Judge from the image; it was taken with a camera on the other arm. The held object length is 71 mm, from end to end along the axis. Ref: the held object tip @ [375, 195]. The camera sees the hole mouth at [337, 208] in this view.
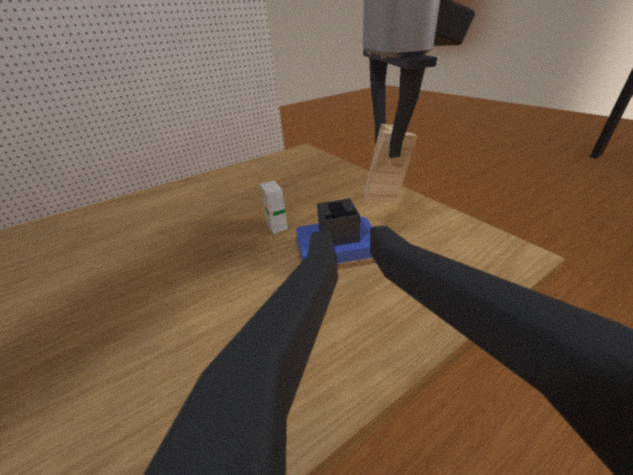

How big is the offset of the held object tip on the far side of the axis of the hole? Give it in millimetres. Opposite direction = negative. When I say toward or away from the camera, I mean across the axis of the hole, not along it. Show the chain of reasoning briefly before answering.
Bottom at [375, 195], hole at [337, 208]
Gap along the axis ≈ 9.8 mm
Pushed straight in, it lands at [375, 203]
Its miss has a component of 5.9 px to the far side
Scale that way ≈ 0.45 px/mm
Offset = 5.9 / 0.45 = 13.1 mm
Answer: 13.1
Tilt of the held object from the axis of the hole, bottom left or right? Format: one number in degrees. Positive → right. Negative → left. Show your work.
Bottom at [375, 195]
50 mm back along its center line: [388, 150]
If it were straight, that would be at [378, 150]
The difference has a component of 10.1 px right
At about 1.02 px/mm, that's 10.1 / 1.02 = 9.9 mm
Its top leans asin(9.9 / 50) = 11° that way, so its bottom points left
Answer: -11
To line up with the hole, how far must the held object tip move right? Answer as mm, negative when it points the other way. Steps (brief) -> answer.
Bottom at [375, 195], hole at [337, 208]
Gap along the axis ≈ 9.8 mm
Pushed straight in, it lands at [375, 203]
Its miss has a component of 37.6 px right
Scale that way ≈ 0.91 px/mm
Offset = 37.6 / 0.91 = 41.3 mm
Answer: -41.3
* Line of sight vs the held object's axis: 66 degrees
